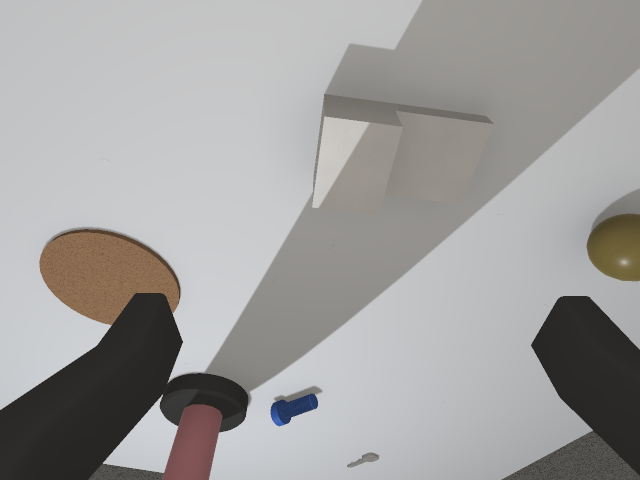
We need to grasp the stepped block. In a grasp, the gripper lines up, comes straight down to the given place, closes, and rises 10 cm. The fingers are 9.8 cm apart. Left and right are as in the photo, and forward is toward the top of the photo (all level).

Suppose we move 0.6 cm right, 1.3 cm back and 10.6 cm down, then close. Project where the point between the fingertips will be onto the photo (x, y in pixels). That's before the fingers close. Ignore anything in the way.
(352, 177)

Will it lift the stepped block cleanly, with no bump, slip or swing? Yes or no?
No

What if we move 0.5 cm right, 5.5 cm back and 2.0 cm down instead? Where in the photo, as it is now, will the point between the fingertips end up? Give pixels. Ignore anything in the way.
(358, 372)

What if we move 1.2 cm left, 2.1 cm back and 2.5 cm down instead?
(316, 304)

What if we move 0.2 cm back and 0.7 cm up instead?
(360, 349)

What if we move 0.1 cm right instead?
(363, 321)

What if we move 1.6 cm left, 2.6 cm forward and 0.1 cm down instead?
(296, 241)

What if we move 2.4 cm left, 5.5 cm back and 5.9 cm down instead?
(292, 299)

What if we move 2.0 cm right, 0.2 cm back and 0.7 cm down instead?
(425, 307)
